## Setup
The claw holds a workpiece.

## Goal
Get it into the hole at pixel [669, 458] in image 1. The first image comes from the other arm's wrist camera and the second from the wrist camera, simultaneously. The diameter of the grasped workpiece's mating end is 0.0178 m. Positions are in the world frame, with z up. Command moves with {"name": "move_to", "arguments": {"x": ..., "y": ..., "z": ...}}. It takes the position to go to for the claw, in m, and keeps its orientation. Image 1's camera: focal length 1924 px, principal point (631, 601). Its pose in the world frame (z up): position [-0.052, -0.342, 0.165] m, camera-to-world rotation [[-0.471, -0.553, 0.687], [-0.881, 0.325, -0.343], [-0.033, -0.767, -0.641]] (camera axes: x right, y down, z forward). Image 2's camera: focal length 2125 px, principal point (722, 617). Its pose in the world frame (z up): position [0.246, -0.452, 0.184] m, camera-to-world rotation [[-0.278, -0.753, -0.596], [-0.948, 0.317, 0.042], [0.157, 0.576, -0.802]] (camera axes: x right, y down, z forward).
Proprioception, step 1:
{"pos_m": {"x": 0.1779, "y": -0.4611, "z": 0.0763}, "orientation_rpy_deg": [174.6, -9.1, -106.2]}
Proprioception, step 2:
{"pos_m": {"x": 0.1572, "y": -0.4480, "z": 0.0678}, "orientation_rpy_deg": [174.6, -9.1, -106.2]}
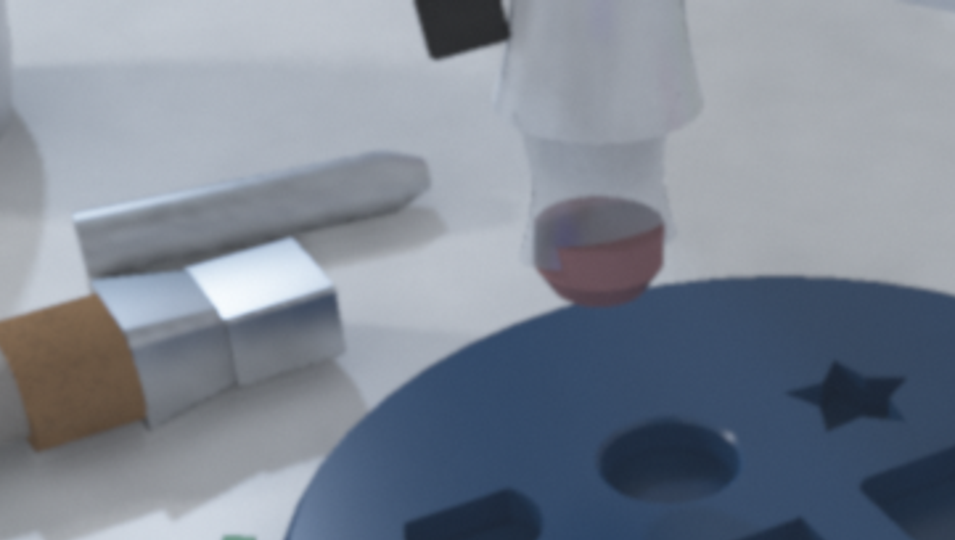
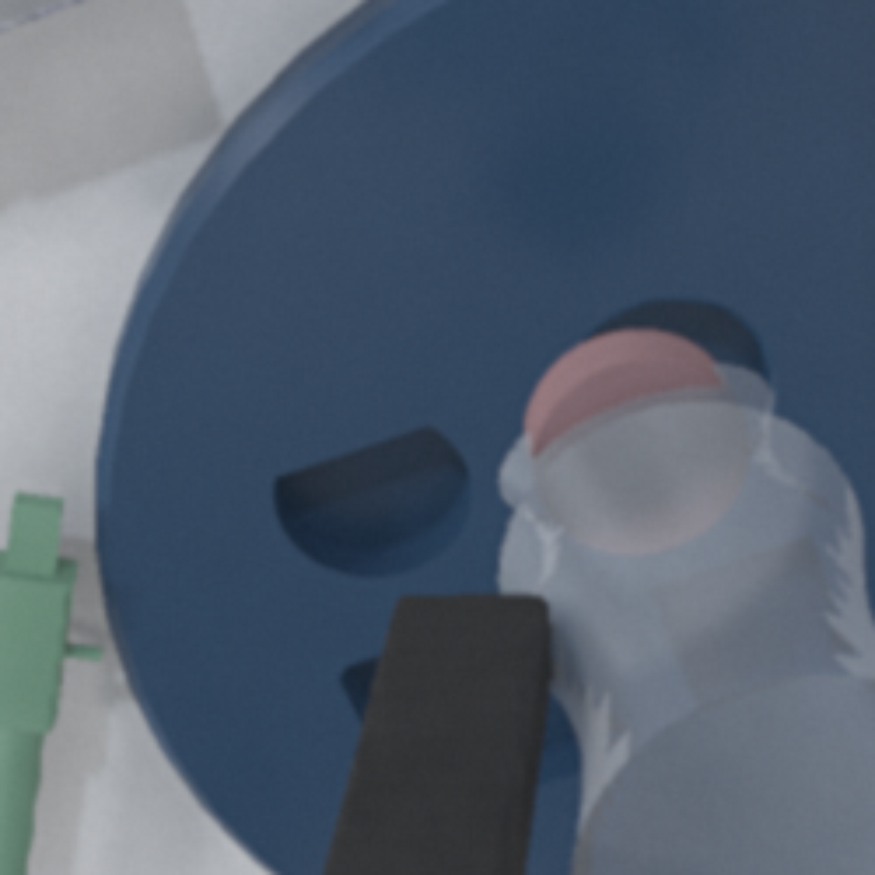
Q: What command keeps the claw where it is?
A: {"name": "move_to", "arguments": {"x": 0.1572, "y": -0.4480, "z": 0.0678}}

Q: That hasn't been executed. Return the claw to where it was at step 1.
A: {"name": "move_to", "arguments": {"x": 0.1779, "y": -0.4611, "z": 0.0763}}

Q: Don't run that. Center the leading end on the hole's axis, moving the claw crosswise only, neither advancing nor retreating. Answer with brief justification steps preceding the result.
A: Now at {"x": 0.1572, "y": -0.4480, "z": 0.0678}
Move by {"x": -0.0133, "y": -0.0032, "z": 0.0000}
x: 0.1572 - 0.0133 = 0.1439
y: -0.4480 - 0.0032 = -0.4512
z: 0.0678 + 0.0000 = 0.0678
Answer: {"name": "move_to", "arguments": {"x": 0.1439, "y": -0.4512, "z": 0.0678}}
